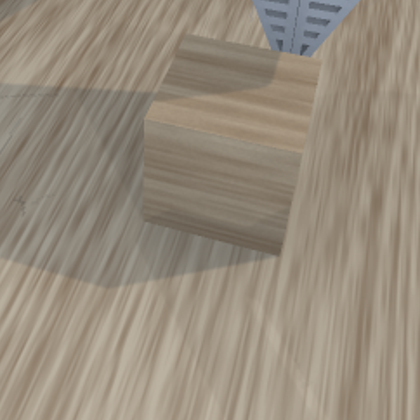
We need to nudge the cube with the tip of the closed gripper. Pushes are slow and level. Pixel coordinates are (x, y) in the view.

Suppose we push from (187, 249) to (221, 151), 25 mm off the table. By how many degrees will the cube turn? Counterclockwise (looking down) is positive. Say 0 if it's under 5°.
0
